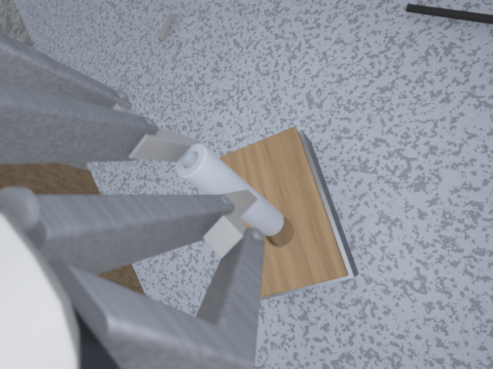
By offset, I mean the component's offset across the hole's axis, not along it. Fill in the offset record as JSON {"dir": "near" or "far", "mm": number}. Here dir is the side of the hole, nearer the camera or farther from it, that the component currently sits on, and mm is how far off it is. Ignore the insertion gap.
{"dir": "far", "mm": 3.7}
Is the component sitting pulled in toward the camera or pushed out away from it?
Pushed out away from the camera, 3.7 mm.
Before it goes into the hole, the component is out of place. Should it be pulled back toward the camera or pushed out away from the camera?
Pulled back
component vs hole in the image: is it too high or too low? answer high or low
high
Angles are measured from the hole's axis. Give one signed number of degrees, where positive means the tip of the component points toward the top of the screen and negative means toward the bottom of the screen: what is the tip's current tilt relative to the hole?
-11
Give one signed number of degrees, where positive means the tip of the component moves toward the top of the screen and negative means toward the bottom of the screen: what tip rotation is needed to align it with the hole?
11
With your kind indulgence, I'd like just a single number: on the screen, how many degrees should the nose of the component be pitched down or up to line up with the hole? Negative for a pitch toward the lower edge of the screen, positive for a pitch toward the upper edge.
+11°
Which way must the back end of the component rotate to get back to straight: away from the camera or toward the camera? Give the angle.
Toward the camera, 17°
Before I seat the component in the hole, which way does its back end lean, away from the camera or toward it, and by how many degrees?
Away from the camera, by 17 degrees.
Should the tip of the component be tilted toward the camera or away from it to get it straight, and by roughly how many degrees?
Away from the camera, 17°
